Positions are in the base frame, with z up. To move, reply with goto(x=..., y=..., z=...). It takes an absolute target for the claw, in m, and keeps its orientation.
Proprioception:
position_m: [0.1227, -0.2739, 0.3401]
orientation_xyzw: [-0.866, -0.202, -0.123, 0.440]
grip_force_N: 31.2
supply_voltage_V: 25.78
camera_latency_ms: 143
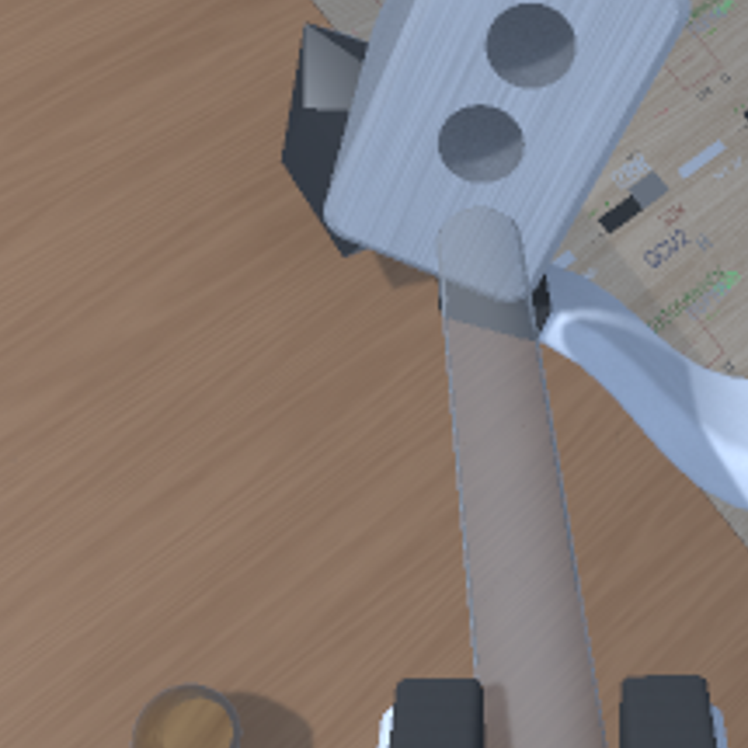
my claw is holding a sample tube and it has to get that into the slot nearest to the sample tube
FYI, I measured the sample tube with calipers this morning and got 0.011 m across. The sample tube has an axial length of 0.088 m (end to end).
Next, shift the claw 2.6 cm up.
goto(x=0.1227, y=-0.2739, z=0.3661)
